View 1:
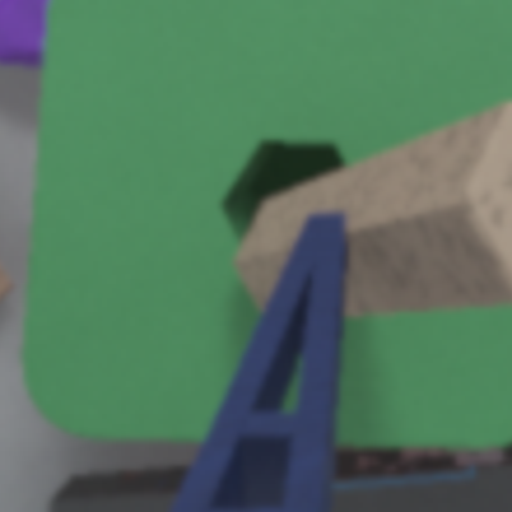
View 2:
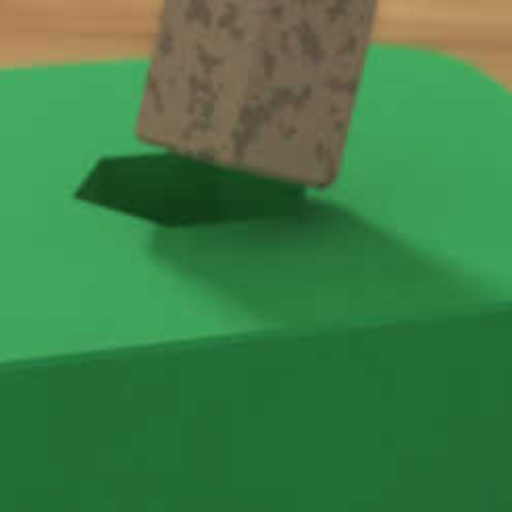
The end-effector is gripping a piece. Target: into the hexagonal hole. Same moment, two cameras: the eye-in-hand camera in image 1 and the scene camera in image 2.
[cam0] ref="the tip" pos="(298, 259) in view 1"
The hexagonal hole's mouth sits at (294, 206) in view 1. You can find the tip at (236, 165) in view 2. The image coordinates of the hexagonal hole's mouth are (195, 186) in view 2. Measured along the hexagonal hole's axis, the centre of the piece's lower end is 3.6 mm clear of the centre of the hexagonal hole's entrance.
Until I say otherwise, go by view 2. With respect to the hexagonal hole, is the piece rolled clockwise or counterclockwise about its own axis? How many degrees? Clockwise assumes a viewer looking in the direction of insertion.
Counterclockwise, 4°
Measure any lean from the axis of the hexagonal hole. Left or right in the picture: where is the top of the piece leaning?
Right
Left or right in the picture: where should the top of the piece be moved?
Left
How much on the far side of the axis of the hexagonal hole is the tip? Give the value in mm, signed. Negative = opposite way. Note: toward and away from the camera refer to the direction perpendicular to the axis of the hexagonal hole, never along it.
-5.5
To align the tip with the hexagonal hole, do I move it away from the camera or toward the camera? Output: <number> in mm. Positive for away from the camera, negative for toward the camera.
+5.5
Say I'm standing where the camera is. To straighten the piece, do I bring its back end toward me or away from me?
Toward
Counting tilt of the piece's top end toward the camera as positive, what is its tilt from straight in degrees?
-16°
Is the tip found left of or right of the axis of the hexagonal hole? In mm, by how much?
Right, 3.1 mm
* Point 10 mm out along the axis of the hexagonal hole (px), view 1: (287, 214)
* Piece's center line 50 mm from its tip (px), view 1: (414, 233)
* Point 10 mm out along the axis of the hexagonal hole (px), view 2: (193, 59)
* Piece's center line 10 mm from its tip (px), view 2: (266, 33)
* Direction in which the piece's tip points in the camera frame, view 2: [-0.25, 0.95, 0.16]
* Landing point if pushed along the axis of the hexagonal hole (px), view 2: (236, 210)
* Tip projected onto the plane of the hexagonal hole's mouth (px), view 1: (300, 255)
